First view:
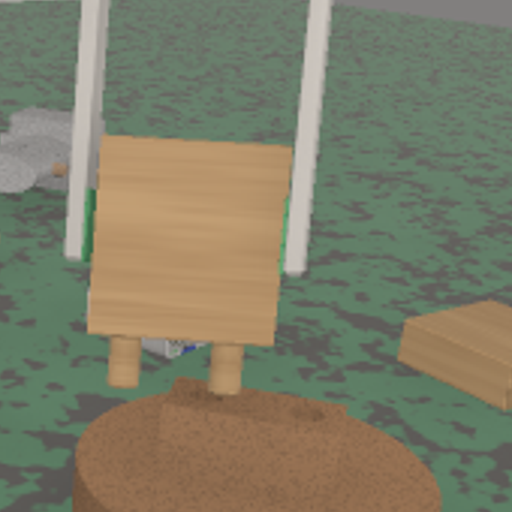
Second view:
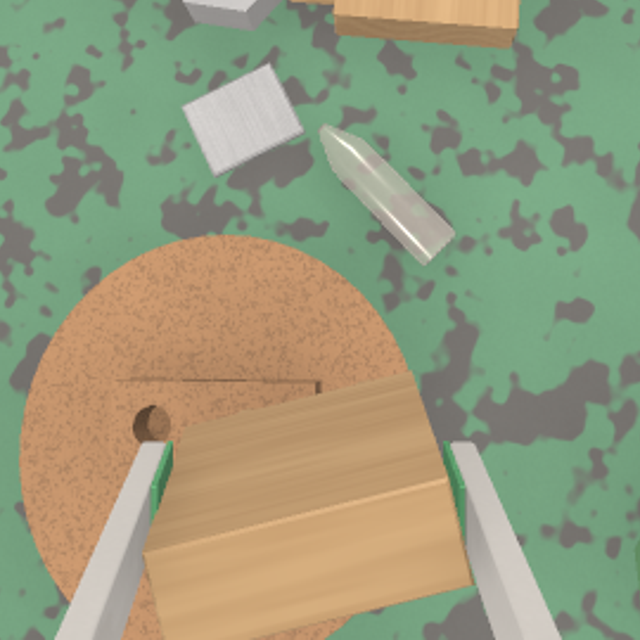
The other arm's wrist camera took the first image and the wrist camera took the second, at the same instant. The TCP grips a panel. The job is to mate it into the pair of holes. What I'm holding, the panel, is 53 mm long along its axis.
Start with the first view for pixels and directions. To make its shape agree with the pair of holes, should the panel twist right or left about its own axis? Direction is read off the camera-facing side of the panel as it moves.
Left

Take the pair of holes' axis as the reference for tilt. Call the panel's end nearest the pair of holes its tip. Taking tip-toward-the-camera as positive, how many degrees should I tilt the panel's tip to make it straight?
-18 degrees

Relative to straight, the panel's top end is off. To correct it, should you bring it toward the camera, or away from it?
toward

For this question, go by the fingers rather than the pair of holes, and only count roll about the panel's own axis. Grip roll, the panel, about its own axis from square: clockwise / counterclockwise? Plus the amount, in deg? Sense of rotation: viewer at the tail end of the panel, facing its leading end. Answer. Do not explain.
Counterclockwise, 14°

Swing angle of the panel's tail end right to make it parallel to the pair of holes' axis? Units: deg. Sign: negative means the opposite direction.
+2
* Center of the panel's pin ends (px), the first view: [172, 390]
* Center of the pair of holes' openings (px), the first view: [255, 404]
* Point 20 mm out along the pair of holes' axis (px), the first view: [269, 318]
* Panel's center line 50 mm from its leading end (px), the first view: [192, 157]
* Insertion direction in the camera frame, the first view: [-0.05, 0.89, 0.45]
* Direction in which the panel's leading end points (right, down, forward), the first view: [-0.06, 0.99, 0.15]
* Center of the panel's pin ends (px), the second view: [308, 412]
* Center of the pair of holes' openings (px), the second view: [211, 427]
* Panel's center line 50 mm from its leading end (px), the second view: [308, 558]
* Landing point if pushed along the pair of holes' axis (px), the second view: [308, 411]
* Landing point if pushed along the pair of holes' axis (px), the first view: [172, 395]
